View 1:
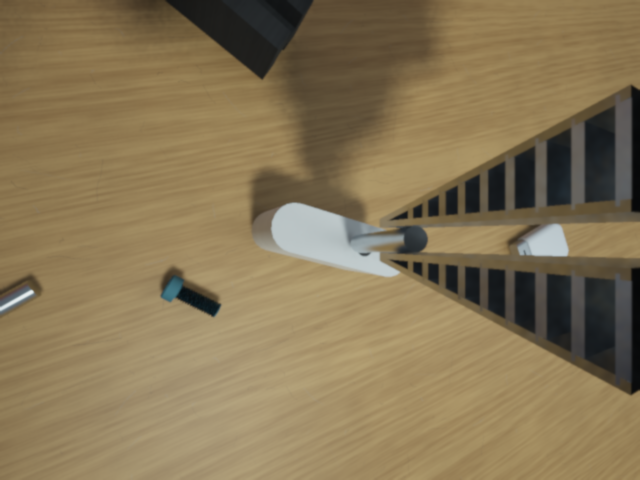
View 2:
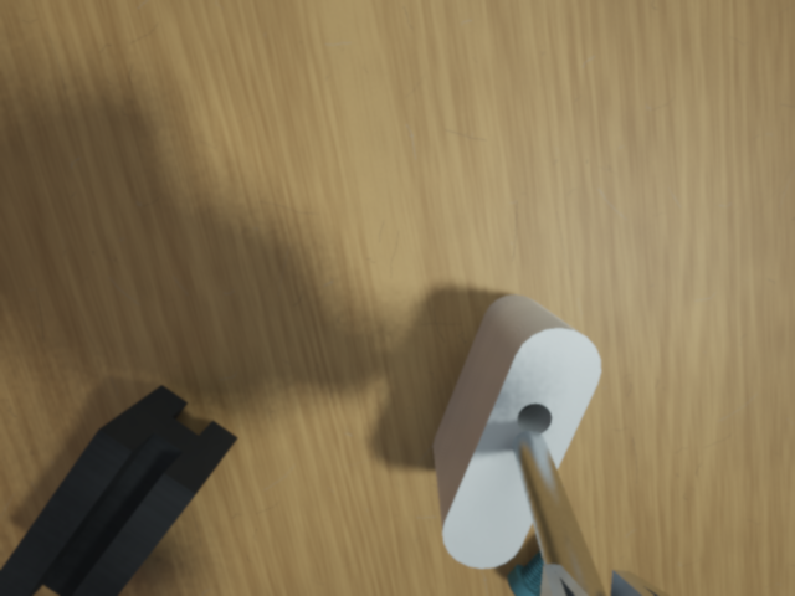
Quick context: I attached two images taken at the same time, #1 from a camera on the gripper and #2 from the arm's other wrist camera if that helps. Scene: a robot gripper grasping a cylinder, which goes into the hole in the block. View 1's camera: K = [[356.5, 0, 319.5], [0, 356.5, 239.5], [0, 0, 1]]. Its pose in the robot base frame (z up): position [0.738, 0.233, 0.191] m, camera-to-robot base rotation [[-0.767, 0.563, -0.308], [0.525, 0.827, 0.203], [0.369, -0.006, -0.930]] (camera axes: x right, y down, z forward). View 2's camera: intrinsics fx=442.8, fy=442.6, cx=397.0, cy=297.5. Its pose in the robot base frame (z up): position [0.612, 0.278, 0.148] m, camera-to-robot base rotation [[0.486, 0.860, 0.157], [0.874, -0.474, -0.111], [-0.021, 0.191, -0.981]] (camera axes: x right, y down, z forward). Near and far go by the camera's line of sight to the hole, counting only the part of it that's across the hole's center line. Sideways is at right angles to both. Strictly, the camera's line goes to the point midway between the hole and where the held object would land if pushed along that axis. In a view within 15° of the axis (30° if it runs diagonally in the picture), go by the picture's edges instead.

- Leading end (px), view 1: (359, 243)
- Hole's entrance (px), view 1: (364, 247)
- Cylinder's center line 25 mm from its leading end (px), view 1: (380, 241)
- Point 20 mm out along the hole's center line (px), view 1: (388, 247)
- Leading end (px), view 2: (529, 444)
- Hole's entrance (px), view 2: (534, 419)
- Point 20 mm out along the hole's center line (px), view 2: (561, 463)
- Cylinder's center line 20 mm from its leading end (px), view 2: (550, 508)
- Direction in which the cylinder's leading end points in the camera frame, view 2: [0.06, -0.33, 0.94]
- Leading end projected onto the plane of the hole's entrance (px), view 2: (524, 436)
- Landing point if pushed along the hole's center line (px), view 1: (355, 243)

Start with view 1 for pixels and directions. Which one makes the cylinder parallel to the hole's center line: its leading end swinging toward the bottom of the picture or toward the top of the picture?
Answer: Up

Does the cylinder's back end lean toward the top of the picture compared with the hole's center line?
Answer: Yes

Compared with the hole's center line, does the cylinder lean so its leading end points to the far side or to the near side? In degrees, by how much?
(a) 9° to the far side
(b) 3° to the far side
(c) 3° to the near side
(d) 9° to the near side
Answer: a

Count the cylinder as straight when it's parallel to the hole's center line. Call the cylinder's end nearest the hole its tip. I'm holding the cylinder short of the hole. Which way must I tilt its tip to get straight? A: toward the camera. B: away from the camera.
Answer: A

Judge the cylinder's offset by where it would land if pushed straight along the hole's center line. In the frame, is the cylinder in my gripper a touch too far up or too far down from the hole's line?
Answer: up

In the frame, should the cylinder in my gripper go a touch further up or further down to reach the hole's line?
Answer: down

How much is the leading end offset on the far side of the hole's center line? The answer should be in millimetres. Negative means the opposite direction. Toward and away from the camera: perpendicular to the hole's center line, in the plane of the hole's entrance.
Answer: -5.0

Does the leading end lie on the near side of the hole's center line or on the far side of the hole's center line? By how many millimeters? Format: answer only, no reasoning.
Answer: Near side, 5.0 mm

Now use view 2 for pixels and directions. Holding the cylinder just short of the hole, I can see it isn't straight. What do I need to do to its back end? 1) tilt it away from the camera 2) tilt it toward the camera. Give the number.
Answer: 2

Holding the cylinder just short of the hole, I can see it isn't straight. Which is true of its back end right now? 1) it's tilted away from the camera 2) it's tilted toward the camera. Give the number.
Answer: 1

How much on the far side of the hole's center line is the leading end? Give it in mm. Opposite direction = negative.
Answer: 3.1

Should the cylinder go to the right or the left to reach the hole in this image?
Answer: The right

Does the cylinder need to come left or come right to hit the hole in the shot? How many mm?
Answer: Right, 4.3 mm
